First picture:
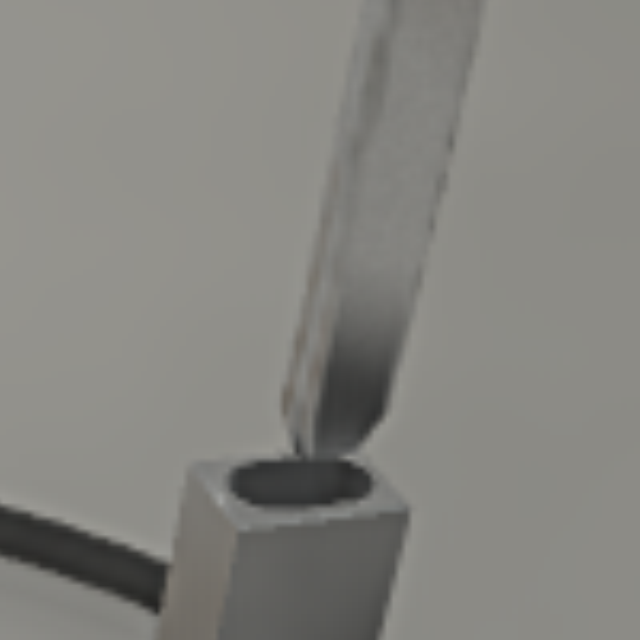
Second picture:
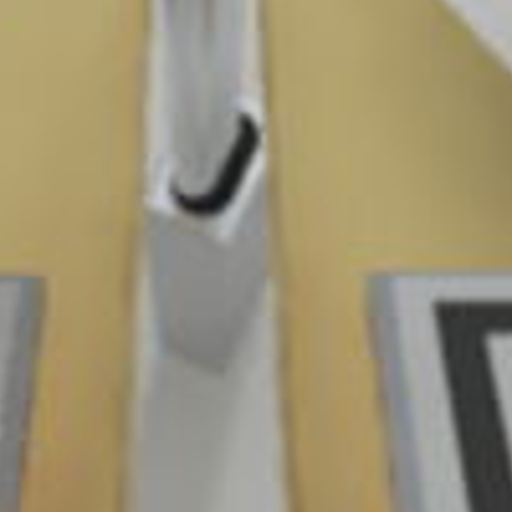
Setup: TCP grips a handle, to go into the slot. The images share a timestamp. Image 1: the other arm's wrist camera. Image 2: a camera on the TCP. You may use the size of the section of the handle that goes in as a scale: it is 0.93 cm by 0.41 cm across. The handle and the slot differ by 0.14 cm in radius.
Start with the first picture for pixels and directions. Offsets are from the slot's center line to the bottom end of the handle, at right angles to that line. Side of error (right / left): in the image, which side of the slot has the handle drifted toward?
Right
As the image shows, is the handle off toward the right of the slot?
Yes
